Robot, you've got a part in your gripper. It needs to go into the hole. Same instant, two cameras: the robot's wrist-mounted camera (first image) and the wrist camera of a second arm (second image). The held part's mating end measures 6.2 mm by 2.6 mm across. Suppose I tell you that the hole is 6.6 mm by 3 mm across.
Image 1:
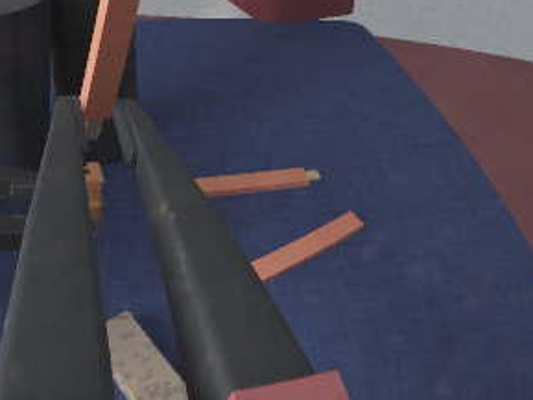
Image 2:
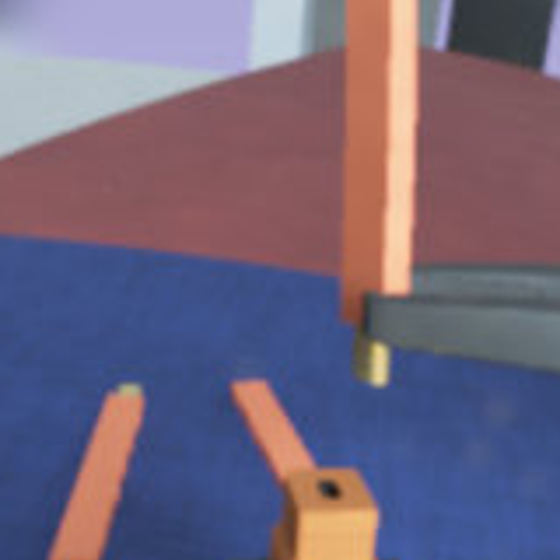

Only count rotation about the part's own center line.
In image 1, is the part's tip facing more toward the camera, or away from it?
Away
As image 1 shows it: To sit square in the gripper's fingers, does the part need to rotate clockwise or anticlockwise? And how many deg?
24° clockwise
